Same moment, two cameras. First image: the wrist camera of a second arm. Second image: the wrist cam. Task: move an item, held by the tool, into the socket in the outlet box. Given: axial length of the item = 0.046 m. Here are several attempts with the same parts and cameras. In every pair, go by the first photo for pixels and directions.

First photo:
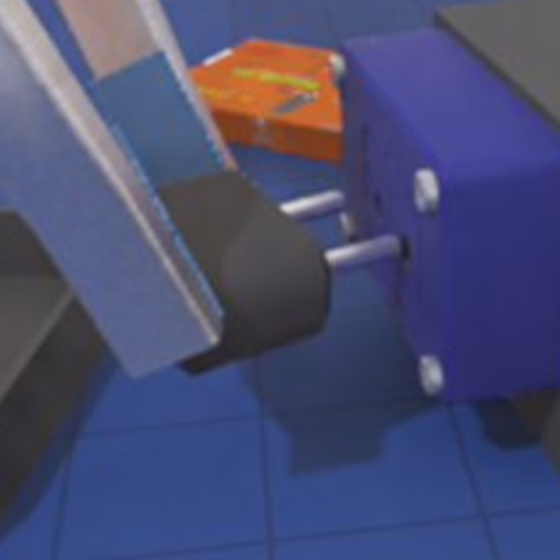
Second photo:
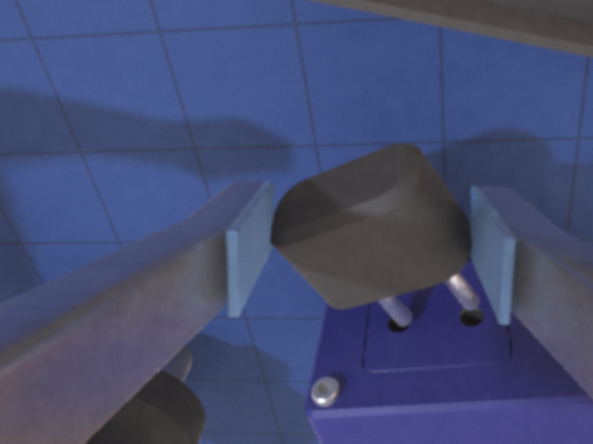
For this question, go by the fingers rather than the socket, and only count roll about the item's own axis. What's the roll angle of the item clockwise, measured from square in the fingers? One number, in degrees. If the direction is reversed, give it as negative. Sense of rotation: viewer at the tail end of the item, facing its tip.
9

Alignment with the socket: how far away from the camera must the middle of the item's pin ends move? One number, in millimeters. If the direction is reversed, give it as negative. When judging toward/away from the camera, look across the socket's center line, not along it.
-0.8

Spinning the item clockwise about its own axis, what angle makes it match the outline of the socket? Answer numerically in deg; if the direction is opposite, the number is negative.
-5

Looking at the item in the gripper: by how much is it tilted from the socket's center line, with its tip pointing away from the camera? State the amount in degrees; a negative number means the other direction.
18

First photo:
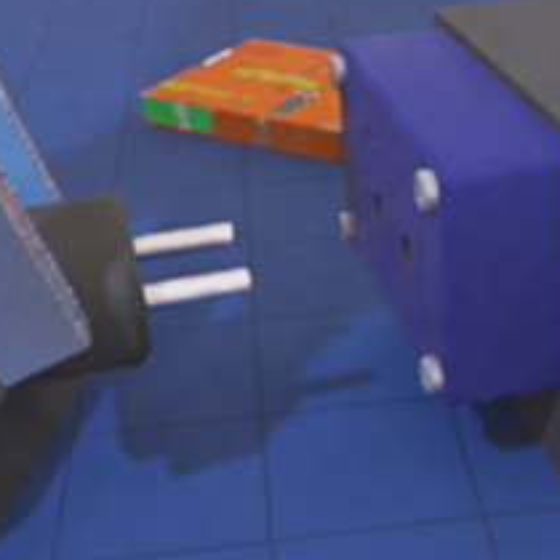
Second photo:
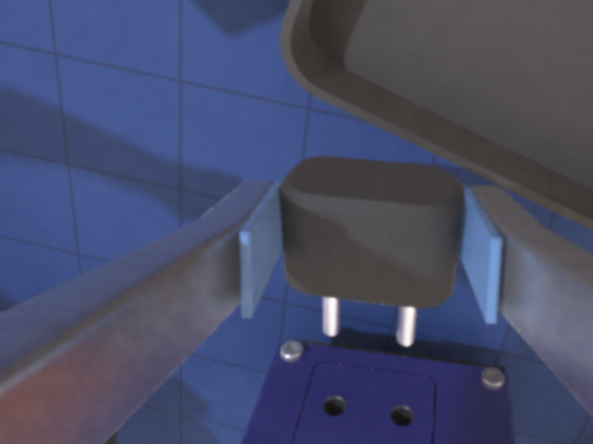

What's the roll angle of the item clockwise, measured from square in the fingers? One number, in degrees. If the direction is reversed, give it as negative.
8

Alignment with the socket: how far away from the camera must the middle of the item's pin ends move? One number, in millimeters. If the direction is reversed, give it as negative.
0.5

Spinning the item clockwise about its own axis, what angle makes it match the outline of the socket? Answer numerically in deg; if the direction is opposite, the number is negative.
0

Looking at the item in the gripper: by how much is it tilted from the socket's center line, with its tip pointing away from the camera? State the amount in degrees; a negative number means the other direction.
0

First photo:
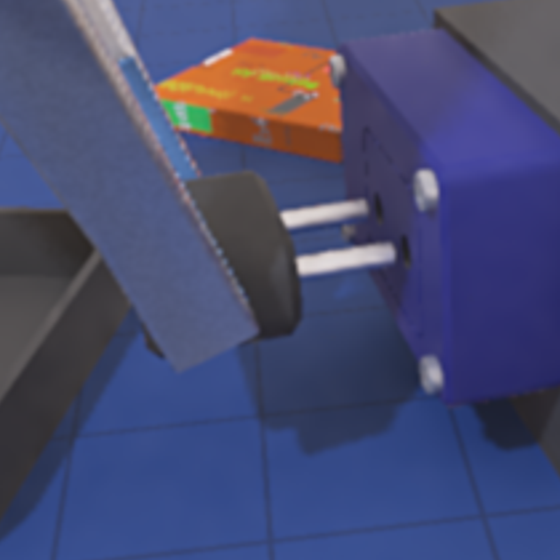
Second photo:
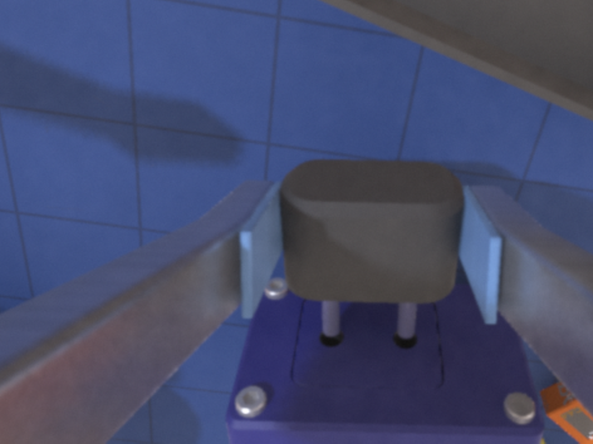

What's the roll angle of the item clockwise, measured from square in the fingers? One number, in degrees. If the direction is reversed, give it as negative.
0

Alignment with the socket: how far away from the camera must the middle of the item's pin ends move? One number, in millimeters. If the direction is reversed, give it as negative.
0.0

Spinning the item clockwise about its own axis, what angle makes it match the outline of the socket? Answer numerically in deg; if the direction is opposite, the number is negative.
0

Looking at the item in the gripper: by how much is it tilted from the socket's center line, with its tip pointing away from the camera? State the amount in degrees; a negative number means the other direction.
0

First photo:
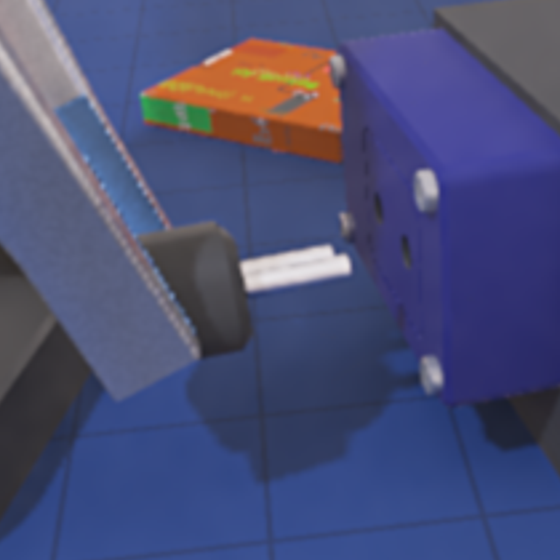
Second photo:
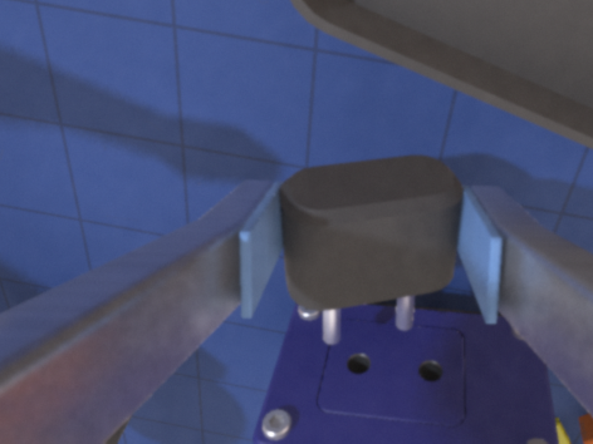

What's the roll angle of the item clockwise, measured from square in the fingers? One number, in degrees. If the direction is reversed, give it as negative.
-15

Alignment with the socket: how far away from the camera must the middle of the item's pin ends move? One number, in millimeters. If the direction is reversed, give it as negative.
5.4

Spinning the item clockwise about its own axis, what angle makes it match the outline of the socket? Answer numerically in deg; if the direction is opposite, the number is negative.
22

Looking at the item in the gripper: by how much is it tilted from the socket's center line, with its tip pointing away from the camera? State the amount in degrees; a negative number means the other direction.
-3
